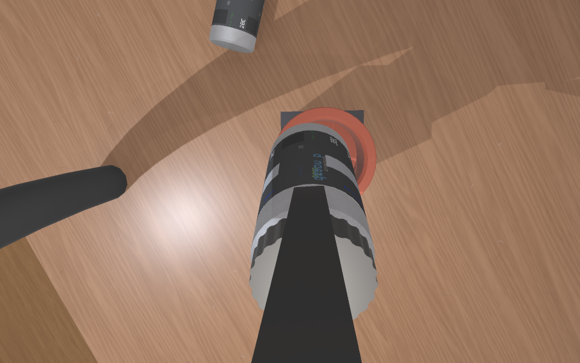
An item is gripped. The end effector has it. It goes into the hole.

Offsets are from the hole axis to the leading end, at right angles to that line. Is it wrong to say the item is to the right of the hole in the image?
Yes

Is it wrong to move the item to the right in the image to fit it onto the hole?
No

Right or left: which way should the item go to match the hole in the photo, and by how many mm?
Right, 9.2 mm

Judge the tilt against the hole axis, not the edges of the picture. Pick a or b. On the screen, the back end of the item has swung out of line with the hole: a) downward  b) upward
a

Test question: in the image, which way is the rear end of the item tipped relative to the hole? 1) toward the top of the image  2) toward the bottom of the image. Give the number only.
2

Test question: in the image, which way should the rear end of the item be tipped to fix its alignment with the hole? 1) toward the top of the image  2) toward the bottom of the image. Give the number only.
1
